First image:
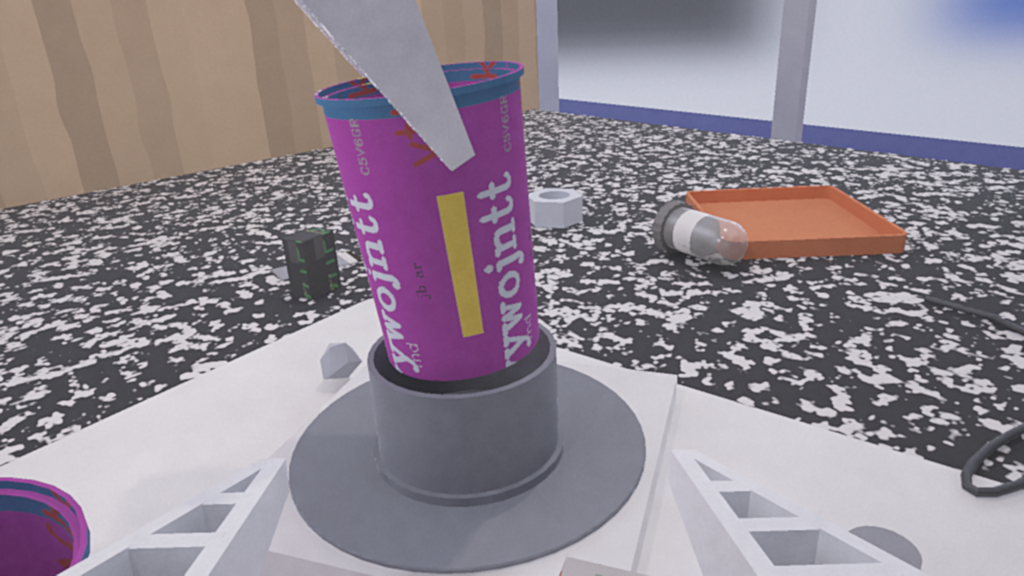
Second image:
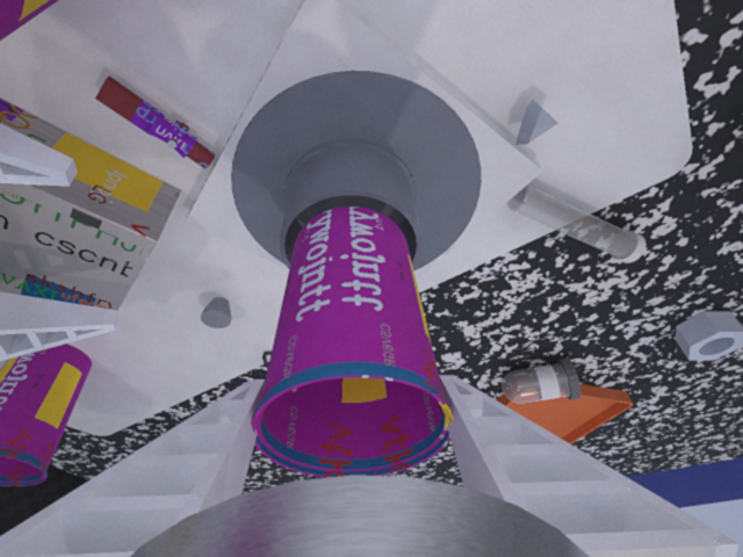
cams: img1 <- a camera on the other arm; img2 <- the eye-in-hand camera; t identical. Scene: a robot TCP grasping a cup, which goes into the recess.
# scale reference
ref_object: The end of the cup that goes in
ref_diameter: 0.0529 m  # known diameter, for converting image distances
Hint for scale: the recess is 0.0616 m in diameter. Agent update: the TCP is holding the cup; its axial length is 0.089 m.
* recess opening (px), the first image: (462, 348)
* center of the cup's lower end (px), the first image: (463, 340)
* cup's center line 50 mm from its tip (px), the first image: (440, 202)
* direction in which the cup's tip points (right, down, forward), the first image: [0.12, 0.91, 0.40]
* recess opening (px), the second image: (351, 249)
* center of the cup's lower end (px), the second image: (351, 255)
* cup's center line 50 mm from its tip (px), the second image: (352, 338)
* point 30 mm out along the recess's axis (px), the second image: (351, 298)
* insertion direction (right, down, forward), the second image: [-0.04, -0.72, 0.69]
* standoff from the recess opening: 3 mm
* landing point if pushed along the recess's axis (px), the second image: (351, 251)
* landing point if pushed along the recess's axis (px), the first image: (464, 347)
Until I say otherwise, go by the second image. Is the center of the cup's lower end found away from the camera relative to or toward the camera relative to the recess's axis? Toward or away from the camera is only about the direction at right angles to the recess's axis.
away
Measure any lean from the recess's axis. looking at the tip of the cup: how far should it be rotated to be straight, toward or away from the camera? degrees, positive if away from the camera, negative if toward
-4°
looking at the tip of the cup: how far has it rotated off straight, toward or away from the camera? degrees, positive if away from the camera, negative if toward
+4°
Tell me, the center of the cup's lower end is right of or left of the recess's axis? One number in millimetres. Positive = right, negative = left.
0
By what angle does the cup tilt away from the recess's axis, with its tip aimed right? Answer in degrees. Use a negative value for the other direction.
0
